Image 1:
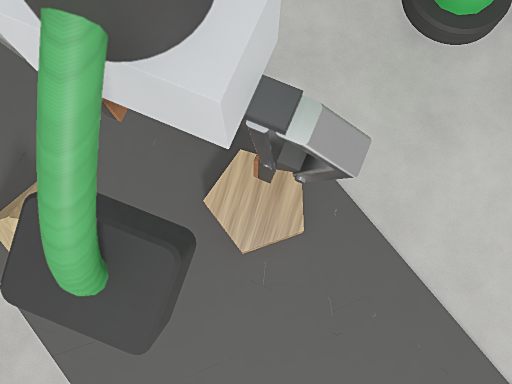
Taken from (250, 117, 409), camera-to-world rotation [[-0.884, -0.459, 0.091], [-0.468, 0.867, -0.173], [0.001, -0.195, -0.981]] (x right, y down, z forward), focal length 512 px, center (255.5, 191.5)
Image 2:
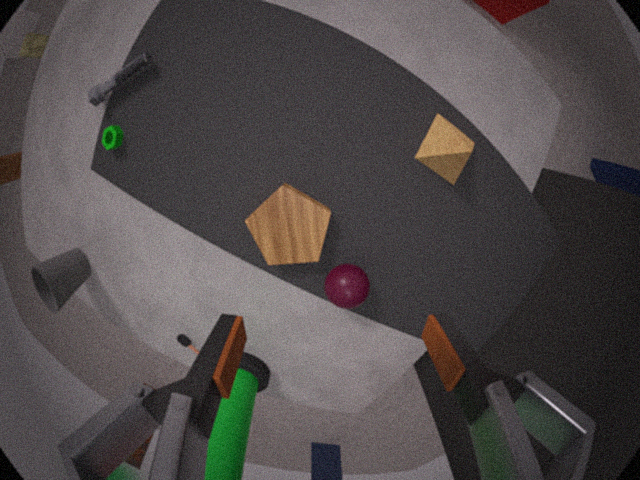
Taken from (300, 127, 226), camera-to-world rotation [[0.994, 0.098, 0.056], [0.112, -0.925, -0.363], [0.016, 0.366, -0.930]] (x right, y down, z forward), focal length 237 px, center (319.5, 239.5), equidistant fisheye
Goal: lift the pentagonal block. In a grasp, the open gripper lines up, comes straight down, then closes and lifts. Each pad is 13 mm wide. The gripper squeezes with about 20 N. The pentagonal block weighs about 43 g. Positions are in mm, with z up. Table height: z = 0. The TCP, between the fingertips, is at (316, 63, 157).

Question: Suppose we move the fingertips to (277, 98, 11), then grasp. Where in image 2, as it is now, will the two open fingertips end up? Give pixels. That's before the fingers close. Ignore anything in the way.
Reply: (247, 181) and (328, 181)

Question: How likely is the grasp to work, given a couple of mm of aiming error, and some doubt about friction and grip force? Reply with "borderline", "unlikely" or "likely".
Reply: unlikely

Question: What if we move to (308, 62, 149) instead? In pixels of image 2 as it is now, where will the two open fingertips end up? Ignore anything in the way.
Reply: (232, 315) and (401, 317)

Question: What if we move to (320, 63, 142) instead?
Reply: (261, 306) and (420, 305)

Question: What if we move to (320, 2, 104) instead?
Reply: (273, 341) and (375, 341)

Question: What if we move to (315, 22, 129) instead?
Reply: (260, 345) and (384, 346)

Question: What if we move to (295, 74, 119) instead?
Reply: (225, 258) and (368, 261)

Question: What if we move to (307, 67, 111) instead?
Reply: (249, 265) and (381, 267)

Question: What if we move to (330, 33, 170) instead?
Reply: (276, 397) and (435, 387)
